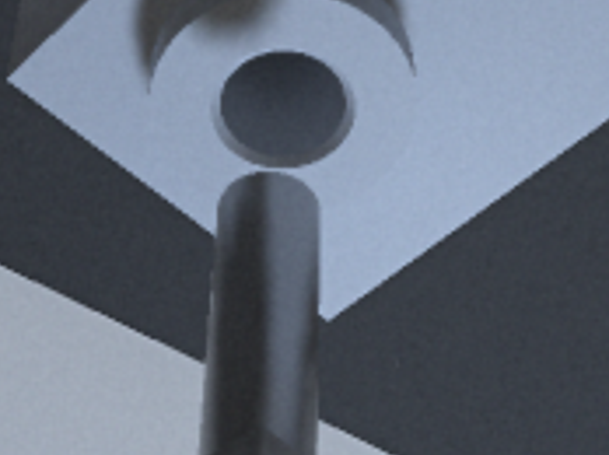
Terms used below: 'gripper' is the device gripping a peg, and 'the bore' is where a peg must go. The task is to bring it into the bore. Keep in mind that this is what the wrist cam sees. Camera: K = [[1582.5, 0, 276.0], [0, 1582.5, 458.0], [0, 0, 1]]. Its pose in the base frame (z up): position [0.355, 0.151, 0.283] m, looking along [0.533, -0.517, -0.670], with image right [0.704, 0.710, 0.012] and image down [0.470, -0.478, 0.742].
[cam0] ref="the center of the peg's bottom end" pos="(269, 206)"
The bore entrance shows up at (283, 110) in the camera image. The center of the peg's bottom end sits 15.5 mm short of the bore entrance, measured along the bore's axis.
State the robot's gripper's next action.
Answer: Swing the peg's rear end 2 degrees right, pivoting on its leading end. Move the peg 1.7 mm right and 1.3 mm to the near side. Then push it straight in.
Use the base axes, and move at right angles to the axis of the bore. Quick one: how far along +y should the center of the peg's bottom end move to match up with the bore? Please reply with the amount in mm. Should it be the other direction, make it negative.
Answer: 2.1
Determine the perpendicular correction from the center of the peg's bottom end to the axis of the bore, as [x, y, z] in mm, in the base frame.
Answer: [0.3, 2.1, 0.0]
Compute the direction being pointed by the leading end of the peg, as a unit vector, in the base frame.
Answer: [0.02, 0.03, -1.00]
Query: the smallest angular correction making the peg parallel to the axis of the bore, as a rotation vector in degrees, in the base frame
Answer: [-2, 1, 0]
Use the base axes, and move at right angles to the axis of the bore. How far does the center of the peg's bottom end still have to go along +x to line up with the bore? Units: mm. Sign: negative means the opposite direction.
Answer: 0.3
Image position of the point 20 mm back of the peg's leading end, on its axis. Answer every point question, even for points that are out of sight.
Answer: (263, 337)
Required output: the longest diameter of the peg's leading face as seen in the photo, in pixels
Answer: 86
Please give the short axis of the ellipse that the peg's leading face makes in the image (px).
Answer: 67
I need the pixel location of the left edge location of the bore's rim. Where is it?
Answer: (219, 111)
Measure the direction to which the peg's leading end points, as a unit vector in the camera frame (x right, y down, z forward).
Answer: [0.03, -0.75, 0.67]
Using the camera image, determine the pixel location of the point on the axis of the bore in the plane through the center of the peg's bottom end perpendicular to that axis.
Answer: (285, 197)
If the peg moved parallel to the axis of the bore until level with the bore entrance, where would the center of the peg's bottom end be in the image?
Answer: (268, 120)
